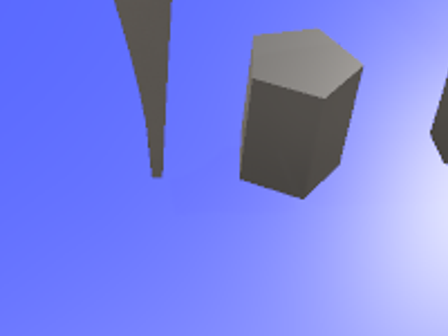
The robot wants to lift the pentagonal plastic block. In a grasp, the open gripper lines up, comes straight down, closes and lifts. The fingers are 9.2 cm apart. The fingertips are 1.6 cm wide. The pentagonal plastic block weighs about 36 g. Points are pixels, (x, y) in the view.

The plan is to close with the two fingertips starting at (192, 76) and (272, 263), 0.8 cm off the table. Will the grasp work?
No.
